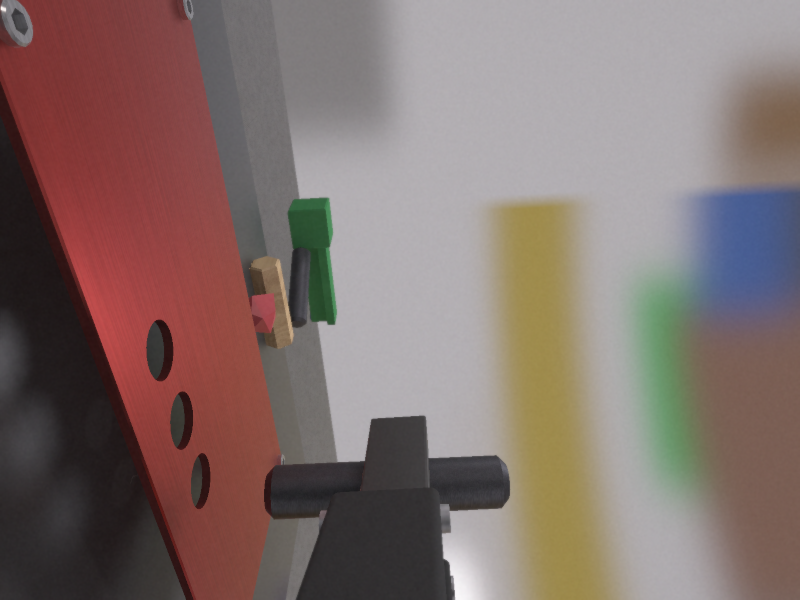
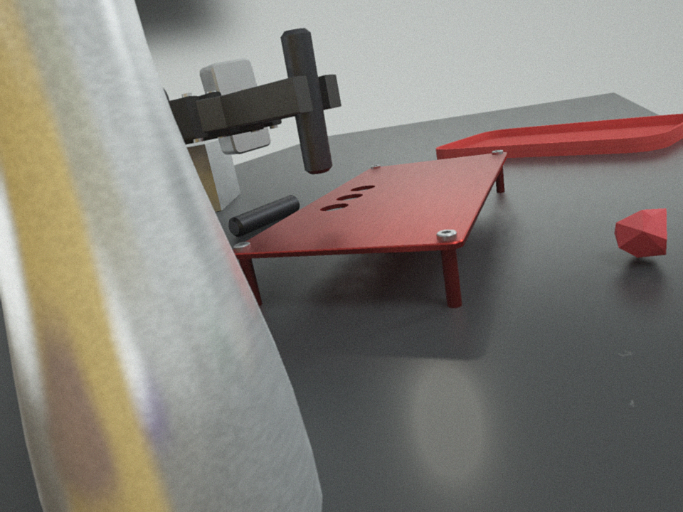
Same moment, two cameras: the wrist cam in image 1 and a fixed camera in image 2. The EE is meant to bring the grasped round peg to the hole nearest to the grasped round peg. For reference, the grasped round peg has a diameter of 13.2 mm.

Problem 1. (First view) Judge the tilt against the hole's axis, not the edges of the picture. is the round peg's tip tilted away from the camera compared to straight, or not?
no
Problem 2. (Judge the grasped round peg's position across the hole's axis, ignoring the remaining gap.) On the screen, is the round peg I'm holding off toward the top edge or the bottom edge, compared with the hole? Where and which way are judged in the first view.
bottom
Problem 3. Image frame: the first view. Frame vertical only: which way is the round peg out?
Toward the bottom
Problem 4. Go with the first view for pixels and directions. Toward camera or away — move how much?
1.4 mm away from the camera.
